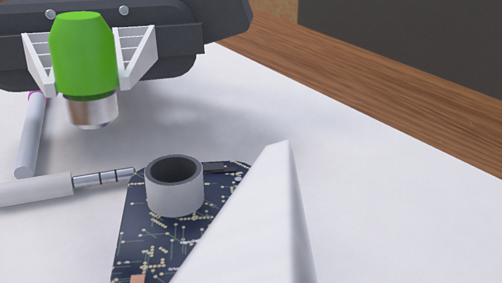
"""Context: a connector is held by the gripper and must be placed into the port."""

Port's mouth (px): (173, 169)
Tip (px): (93, 122)
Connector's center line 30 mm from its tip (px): (82, 39)
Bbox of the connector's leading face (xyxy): [75, 116, 111, 129]
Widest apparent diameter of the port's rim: 47 px
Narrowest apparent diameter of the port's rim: 25 px
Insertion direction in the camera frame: [-0.04, 0.86, 0.50]
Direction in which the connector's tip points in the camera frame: [-0.03, 0.91, 0.41]
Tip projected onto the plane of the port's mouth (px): (103, 179)
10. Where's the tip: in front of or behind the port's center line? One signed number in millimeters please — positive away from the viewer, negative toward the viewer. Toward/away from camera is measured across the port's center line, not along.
-0.1
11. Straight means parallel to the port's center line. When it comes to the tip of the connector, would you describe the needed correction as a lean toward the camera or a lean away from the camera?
Away
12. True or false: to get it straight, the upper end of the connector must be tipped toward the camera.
True
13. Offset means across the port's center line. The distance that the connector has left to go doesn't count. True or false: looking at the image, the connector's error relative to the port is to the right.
False
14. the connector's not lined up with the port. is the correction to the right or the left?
to the right
